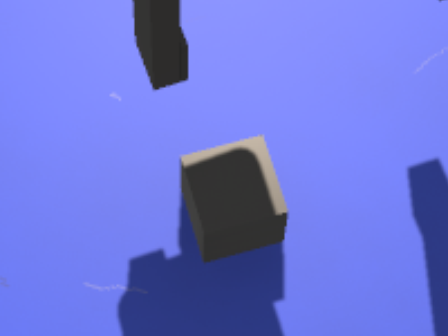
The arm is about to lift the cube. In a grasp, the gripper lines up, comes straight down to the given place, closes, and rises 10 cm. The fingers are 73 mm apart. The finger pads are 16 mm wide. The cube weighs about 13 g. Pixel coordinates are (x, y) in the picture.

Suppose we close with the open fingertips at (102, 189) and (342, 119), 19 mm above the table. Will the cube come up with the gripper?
Yes.
